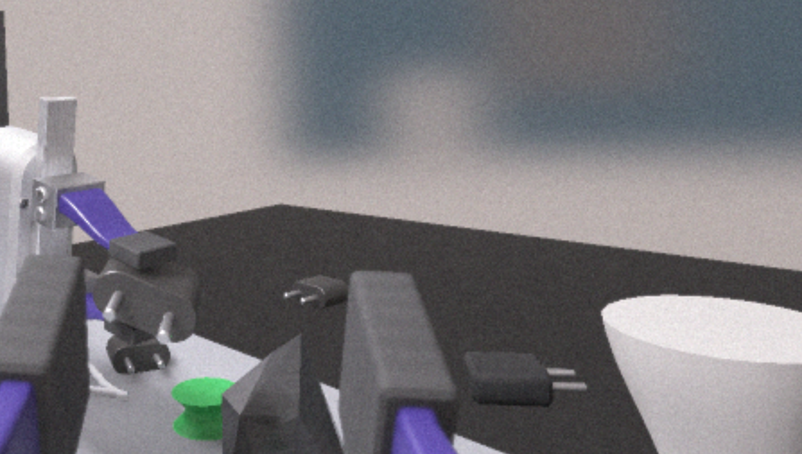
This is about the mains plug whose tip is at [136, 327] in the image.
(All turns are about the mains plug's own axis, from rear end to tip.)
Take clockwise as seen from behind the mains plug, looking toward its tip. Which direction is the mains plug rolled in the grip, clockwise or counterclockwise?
Counterclockwise
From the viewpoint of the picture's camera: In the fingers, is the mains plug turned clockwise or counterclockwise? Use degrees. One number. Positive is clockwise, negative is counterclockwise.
15
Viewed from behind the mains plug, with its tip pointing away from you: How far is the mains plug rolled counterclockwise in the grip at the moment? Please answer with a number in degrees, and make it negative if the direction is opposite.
15
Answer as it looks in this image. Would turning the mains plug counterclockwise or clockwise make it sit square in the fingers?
Counterclockwise
